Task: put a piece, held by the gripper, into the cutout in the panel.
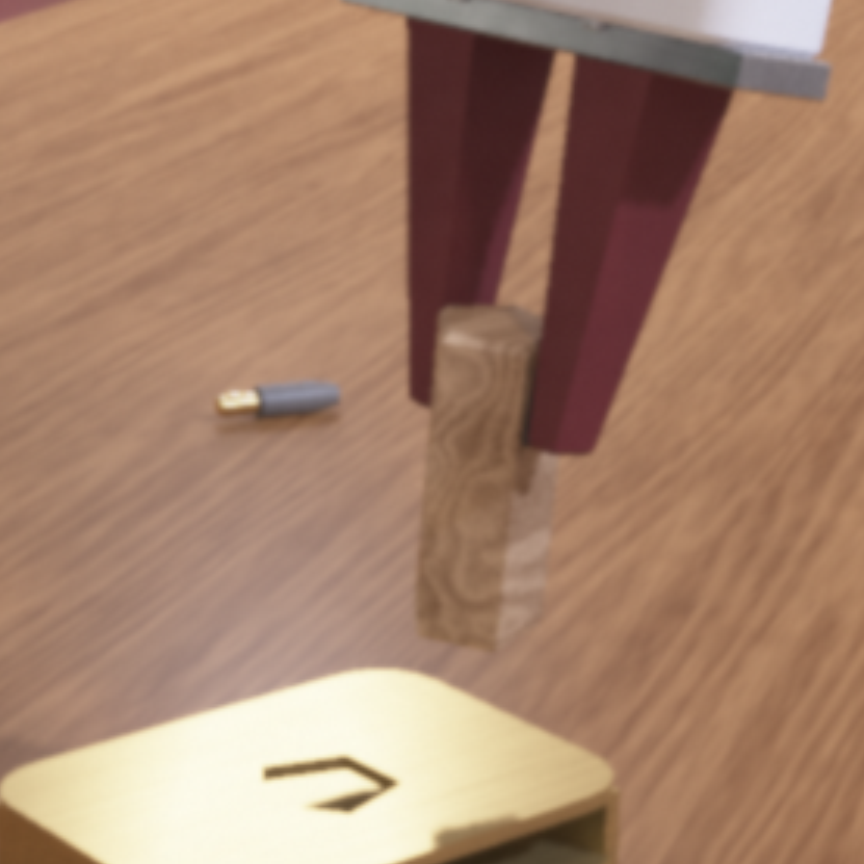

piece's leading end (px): [471, 624]
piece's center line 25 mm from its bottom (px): [484, 488]
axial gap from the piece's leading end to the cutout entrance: 21 mm
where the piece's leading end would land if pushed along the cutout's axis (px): [469, 738]
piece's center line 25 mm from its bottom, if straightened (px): [473, 483]

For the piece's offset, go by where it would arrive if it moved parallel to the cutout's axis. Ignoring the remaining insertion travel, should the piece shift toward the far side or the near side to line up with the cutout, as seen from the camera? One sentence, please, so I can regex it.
It should shift toward the near side.

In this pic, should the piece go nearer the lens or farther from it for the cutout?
Nearer

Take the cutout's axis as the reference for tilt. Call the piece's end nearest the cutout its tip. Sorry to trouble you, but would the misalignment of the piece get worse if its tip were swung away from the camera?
Yes

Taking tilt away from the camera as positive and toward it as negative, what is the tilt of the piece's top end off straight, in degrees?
-5°

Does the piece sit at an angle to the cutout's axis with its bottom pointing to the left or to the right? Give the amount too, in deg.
4 deg left

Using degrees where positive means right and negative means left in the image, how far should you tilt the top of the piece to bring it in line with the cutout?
-4°
